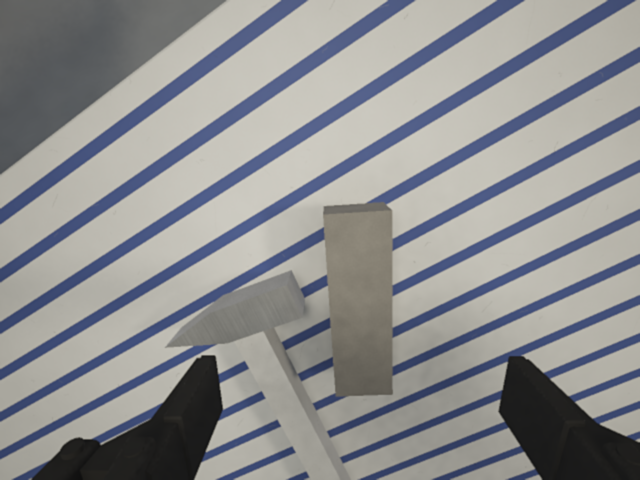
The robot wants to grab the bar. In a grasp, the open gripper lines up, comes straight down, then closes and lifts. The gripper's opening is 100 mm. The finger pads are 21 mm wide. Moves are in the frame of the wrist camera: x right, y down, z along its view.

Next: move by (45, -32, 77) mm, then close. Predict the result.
A finger hits the bar on the way in.

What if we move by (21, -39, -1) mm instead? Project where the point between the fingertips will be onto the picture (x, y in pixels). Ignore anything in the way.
(419, 274)

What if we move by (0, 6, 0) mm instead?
(359, 400)

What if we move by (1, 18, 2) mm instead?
(361, 429)

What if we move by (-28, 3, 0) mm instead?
(281, 390)
